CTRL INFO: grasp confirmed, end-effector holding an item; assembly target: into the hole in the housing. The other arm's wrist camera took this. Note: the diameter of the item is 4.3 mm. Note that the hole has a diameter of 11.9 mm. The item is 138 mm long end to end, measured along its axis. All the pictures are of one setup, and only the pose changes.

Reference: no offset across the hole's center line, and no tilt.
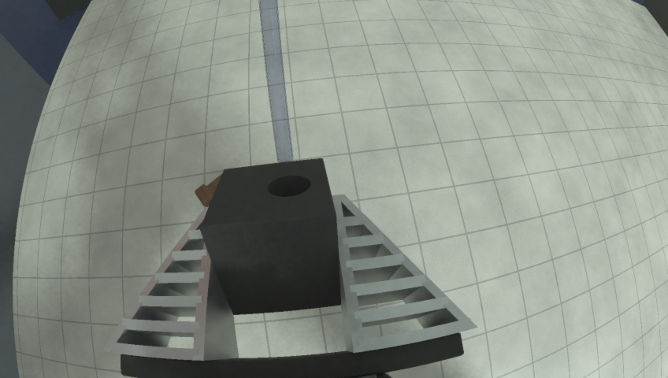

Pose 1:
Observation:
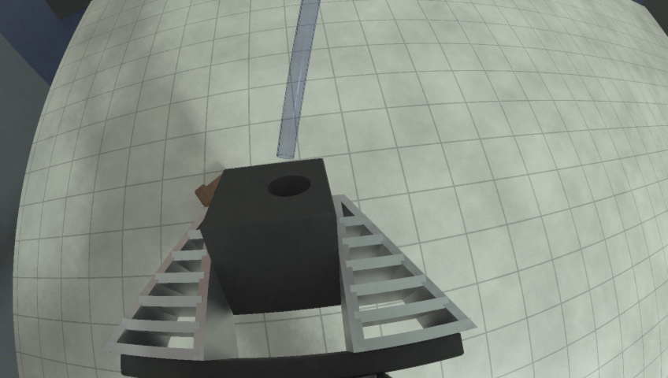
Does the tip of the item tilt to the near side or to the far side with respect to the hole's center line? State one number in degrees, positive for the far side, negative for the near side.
-8

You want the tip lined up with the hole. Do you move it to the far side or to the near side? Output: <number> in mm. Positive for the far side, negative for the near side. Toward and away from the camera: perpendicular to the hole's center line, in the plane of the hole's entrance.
7

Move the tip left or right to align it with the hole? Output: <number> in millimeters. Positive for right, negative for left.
0

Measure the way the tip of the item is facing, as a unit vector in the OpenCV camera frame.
[-0.17, 0.93, 0.31]

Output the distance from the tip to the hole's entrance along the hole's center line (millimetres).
11

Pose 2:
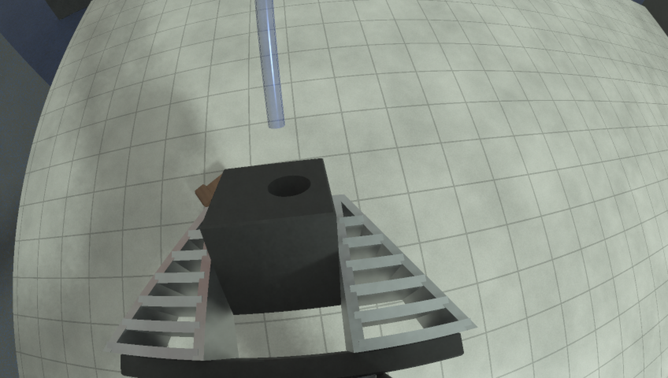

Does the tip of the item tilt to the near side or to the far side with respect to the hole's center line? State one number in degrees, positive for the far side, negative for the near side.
0

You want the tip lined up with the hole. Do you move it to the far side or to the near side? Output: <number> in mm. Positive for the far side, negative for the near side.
-1

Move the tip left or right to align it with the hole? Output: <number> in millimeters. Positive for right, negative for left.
1

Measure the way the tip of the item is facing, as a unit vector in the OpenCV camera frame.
[0.05, 0.87, 0.48]

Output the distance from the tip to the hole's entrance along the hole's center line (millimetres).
17

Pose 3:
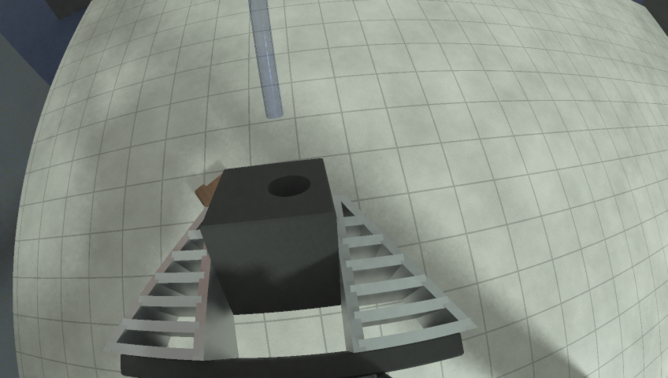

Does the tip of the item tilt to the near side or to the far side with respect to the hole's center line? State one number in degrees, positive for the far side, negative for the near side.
1

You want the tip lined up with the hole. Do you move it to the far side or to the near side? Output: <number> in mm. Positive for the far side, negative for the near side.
1

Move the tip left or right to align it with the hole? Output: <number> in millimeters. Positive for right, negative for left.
1

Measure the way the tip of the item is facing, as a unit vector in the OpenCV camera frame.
[0.09, 0.86, 0.50]

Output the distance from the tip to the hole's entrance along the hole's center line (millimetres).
20

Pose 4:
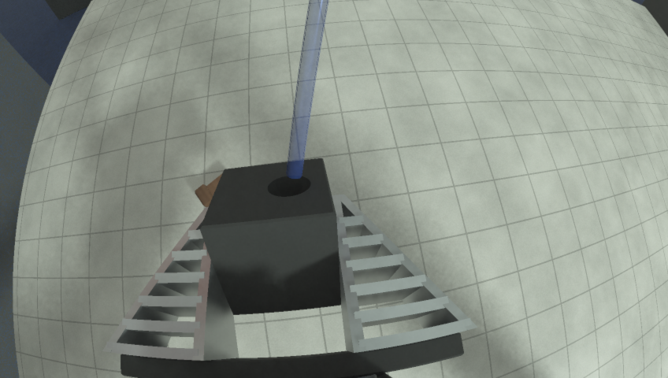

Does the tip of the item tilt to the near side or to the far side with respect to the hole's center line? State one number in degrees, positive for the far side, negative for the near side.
6

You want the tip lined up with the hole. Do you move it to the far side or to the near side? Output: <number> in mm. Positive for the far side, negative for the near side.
-1

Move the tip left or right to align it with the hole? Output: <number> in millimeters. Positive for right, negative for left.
-2

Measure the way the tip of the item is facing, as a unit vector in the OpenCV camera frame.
[-0.17, 0.83, 0.53]

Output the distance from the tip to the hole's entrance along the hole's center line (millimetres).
3

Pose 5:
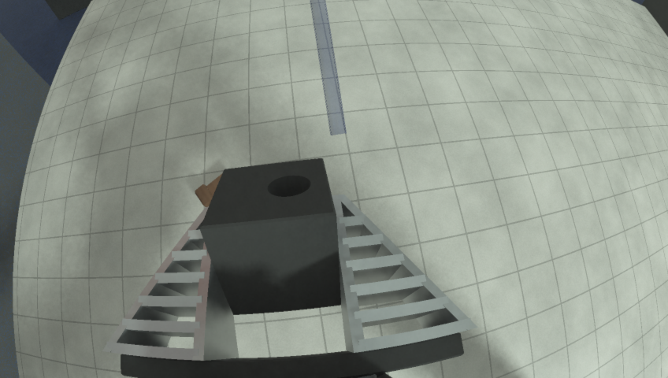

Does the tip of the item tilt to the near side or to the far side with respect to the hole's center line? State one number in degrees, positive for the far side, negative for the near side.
-20

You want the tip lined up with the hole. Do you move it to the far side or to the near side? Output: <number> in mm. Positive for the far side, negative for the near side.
-2

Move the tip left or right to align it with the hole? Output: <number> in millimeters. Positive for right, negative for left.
-14

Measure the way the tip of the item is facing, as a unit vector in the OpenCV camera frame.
[0.15, 0.98, 0.15]

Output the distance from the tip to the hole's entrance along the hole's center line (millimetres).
12

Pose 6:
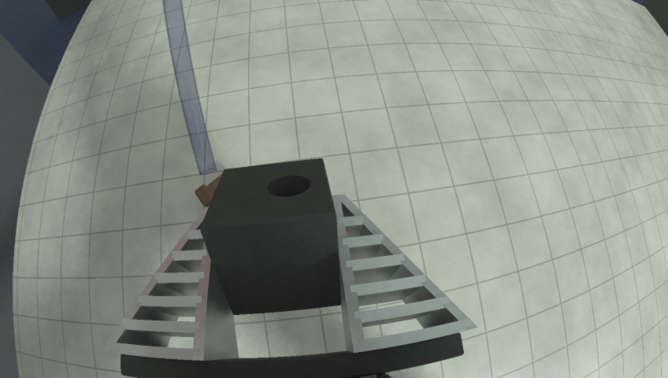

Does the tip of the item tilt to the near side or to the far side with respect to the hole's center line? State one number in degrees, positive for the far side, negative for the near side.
-8

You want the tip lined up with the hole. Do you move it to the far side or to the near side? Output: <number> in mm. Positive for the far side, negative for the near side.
8

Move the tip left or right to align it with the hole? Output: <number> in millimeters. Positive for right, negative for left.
19

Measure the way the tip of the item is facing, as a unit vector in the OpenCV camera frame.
[0.15, 0.92, 0.38]

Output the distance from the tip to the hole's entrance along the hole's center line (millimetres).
12

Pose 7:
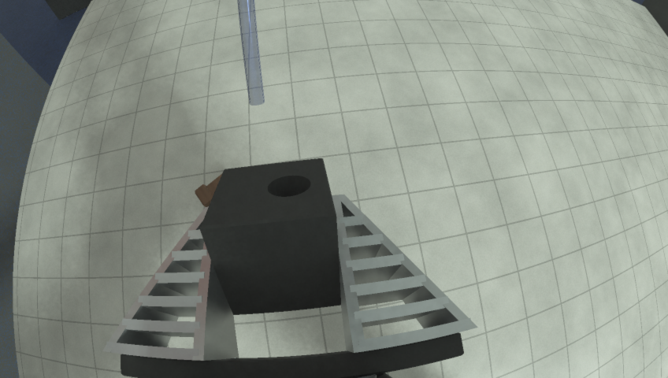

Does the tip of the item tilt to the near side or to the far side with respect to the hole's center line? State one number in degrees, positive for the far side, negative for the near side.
6

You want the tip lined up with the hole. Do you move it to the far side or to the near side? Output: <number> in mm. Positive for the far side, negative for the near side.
-10

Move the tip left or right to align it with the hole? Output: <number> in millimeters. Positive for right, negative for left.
5

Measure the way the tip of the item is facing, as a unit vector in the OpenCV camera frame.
[0.03, 0.83, 0.56]

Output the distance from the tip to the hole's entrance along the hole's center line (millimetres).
21
